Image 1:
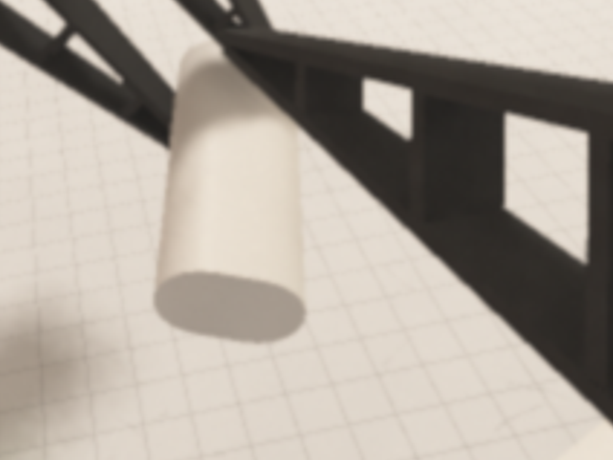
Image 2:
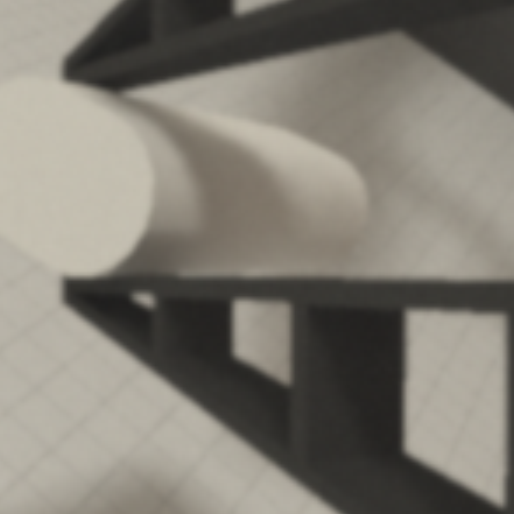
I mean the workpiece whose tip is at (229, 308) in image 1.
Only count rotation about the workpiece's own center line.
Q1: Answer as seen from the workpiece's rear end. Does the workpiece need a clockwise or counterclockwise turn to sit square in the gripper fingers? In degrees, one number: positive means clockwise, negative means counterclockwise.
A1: -28

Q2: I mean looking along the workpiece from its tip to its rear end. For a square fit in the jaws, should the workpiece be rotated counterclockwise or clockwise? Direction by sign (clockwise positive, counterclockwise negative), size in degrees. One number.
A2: 28

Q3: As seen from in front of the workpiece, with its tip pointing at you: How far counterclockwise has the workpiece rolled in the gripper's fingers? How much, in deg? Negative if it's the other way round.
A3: 28

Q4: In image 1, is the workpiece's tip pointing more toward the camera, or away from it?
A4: toward
